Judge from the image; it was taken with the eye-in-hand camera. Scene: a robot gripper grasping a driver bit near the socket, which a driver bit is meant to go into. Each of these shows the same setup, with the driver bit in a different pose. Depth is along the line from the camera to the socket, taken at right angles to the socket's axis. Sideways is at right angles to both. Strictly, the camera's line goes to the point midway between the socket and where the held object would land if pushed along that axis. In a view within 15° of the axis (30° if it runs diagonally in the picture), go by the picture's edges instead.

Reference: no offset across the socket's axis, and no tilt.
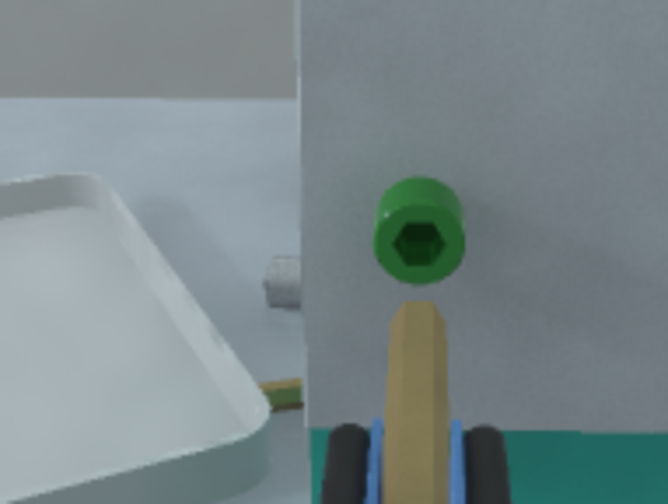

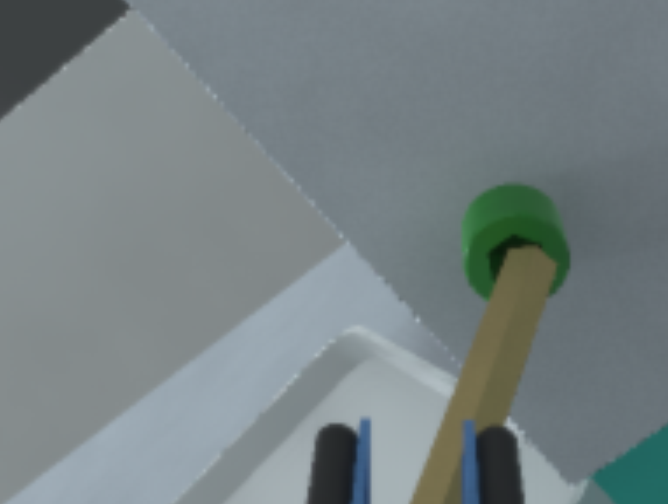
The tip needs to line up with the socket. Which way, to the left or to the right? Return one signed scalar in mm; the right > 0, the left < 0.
-1.6

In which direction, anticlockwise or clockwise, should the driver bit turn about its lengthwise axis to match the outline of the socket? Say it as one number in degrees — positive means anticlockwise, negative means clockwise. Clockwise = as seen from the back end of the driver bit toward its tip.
20.5

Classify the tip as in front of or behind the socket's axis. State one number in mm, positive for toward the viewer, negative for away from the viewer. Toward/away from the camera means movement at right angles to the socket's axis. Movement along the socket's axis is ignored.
0.3

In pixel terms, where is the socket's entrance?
(516, 262)

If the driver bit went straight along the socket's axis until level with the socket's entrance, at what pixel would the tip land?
(529, 258)

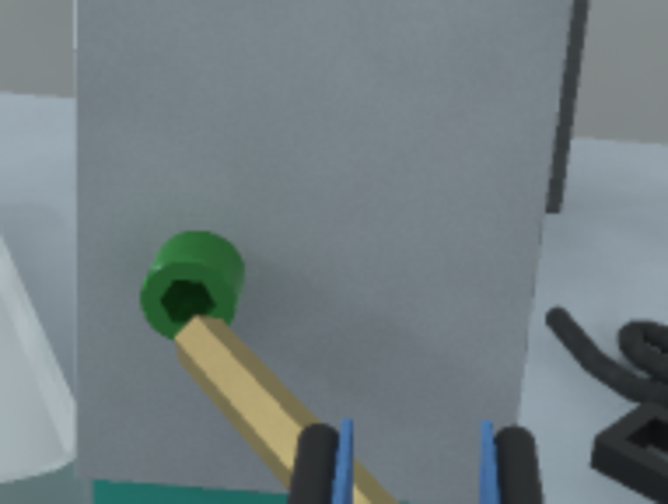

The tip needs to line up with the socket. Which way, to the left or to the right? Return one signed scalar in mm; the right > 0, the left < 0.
-2.9

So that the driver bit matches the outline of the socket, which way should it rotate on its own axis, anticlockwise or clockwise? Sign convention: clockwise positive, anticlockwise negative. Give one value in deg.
-19.1

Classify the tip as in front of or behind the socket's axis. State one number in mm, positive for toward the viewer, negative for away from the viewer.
7.6

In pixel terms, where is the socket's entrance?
(187, 302)

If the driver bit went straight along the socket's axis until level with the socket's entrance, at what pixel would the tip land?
(224, 263)

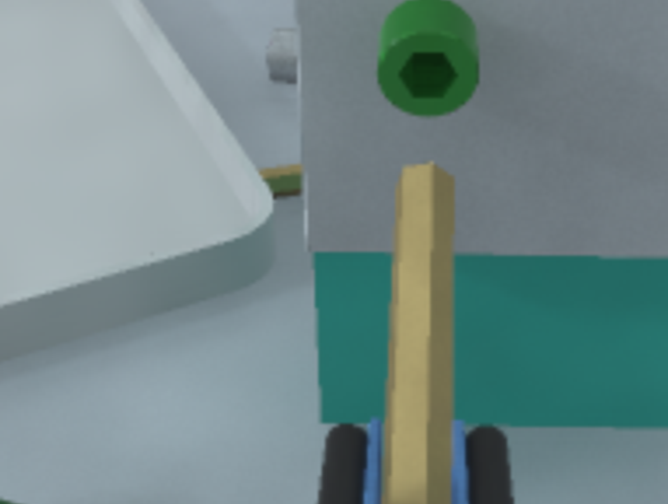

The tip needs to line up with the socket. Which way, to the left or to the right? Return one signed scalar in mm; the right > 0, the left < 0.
0.2

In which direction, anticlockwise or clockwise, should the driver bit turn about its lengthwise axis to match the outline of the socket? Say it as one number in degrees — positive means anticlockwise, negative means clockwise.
-15.6

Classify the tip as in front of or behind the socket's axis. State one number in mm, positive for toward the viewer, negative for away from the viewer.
-2.8

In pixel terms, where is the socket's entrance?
(428, 75)

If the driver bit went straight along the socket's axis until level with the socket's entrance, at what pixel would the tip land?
(426, 93)

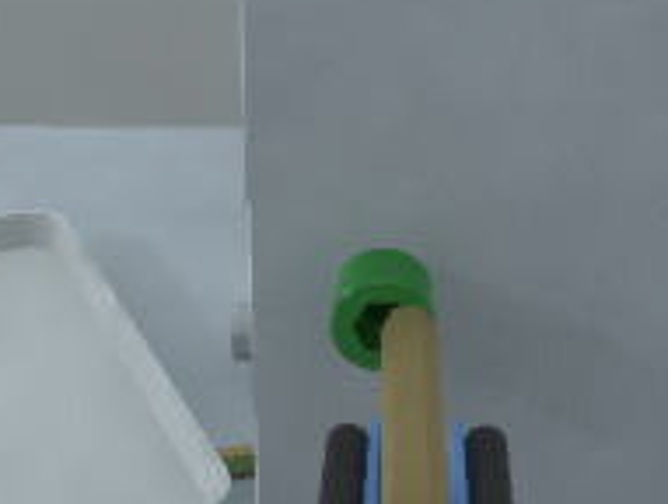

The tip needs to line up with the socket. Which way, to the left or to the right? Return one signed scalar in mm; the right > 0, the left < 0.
-3.4

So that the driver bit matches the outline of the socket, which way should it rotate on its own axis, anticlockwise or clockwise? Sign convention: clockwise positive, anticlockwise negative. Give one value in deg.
4.4

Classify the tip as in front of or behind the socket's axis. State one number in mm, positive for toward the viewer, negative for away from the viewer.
0.3

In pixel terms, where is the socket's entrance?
(382, 327)

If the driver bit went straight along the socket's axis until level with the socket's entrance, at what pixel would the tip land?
(409, 326)

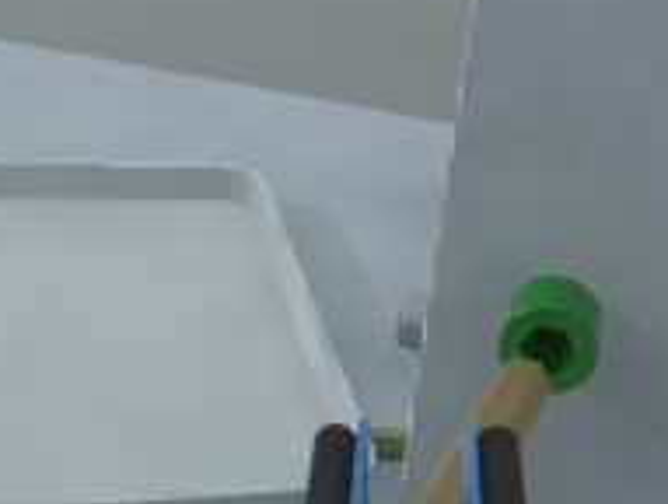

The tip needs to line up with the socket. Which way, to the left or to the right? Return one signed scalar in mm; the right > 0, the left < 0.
2.1

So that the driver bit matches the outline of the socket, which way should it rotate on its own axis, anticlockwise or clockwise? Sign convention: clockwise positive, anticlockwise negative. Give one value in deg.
1.4

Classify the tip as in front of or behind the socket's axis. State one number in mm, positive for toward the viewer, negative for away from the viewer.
0.1

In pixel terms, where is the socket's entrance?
(547, 351)

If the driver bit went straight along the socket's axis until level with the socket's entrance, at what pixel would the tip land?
(532, 347)

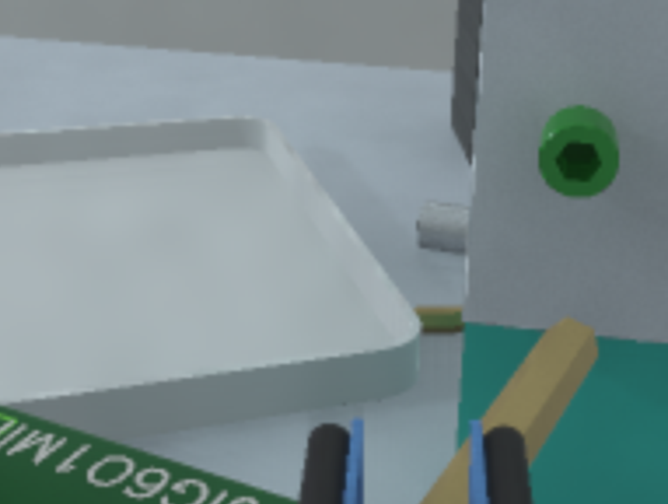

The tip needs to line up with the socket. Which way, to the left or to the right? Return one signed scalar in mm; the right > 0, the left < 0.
0.2

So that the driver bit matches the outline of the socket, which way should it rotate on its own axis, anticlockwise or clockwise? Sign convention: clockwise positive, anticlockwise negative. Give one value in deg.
-13.4

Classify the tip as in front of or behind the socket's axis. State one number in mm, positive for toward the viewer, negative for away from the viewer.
-2.5

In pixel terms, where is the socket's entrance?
(578, 161)

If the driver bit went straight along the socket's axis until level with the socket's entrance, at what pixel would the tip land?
(577, 175)

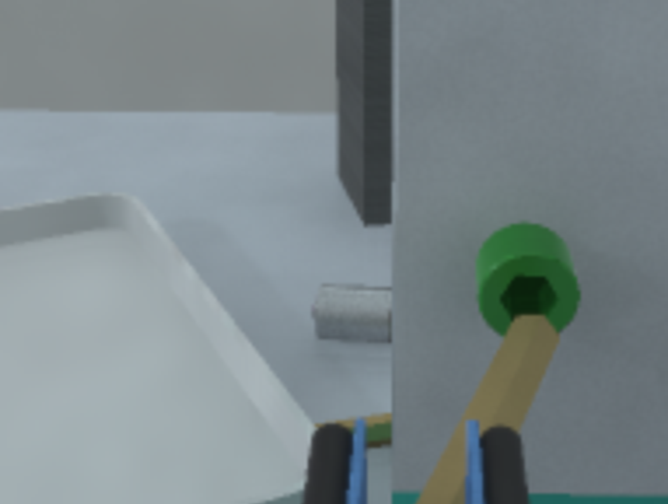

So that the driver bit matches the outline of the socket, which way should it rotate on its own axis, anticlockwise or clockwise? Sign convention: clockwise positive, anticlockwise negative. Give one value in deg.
11.0

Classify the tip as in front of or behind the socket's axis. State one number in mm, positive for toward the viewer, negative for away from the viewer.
-1.3

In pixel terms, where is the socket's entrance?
(529, 299)

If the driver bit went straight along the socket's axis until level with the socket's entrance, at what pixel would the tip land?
(529, 307)
